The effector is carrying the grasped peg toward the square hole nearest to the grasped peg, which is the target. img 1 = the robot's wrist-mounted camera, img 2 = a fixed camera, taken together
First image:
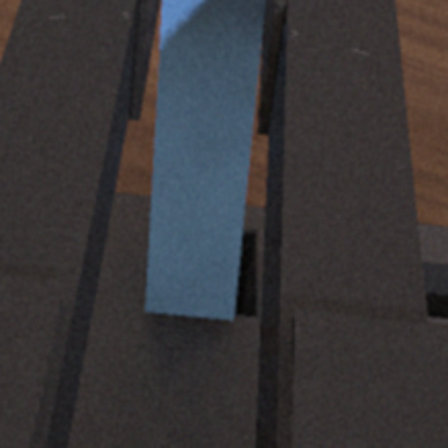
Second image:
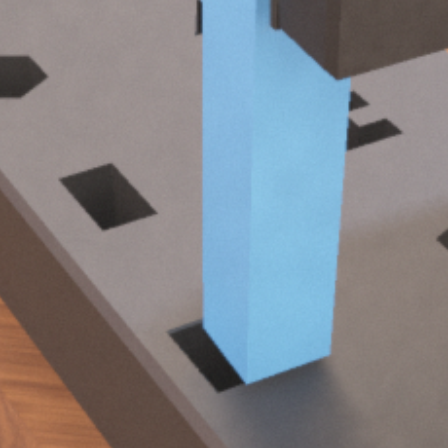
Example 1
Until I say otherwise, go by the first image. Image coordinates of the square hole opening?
[210, 266]

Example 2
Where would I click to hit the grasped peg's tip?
[193, 280]

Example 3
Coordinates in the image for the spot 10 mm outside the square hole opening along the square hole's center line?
[217, 223]

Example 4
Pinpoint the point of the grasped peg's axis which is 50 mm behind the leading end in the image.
[212, 31]

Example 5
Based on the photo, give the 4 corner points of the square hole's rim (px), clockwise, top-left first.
[167, 221], [256, 231], [255, 315], [159, 305]

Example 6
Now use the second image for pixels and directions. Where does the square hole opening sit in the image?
[238, 344]

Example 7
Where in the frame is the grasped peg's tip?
[265, 345]

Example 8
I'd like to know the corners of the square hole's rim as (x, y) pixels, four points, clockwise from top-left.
[168, 331], [257, 300], [309, 356], [218, 390]

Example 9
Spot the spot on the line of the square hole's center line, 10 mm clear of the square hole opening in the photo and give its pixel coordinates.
[238, 288]

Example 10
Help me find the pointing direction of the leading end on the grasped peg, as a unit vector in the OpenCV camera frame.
[-0.01, 0.69, 0.72]

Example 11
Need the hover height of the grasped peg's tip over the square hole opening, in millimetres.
0.5 mm

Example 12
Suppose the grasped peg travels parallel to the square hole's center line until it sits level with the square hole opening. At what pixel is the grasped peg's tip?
[265, 347]

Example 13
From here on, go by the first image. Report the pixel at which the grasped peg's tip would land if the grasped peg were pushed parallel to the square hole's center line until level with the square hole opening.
[192, 282]

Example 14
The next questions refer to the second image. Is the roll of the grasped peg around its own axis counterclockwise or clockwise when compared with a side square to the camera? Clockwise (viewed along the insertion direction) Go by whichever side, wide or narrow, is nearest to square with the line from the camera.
Counterclockwise

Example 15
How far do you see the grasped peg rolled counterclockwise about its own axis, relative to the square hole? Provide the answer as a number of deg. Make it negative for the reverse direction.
-2

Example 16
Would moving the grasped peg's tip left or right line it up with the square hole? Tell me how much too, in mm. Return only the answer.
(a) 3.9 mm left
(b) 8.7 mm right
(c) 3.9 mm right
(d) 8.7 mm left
a

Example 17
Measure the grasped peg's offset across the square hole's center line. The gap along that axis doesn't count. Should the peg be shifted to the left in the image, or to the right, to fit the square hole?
It should be shifted to the left.

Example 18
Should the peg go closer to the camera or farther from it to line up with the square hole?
Farther

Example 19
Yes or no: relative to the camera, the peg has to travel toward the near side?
No

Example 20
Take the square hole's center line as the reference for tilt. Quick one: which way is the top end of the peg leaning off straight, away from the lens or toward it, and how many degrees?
Toward the lens, 3°

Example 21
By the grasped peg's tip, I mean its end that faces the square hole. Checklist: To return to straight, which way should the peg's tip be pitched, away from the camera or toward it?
The tip should be pitched 3° toward the camera.
